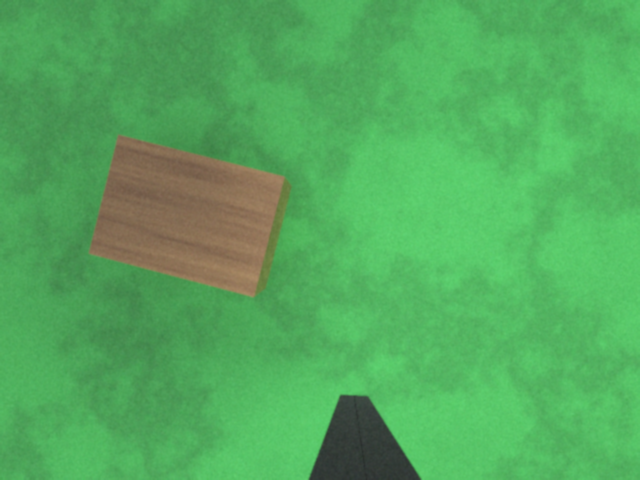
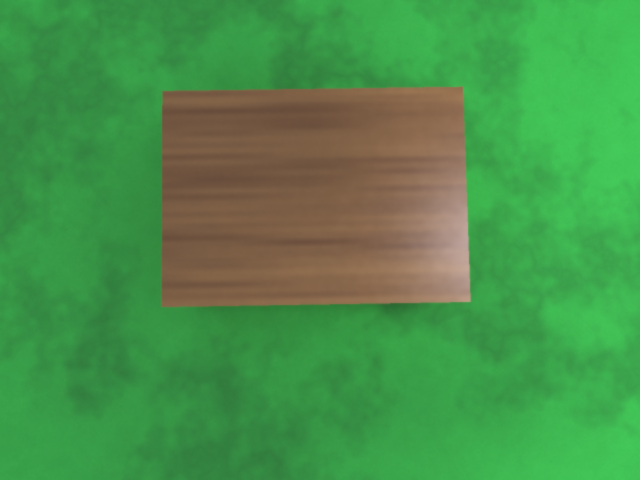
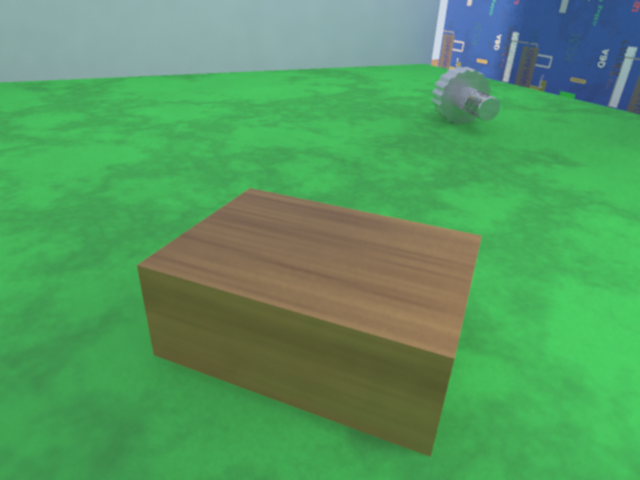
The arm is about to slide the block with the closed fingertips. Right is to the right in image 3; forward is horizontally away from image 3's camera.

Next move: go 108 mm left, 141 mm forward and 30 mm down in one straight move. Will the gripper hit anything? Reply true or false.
false
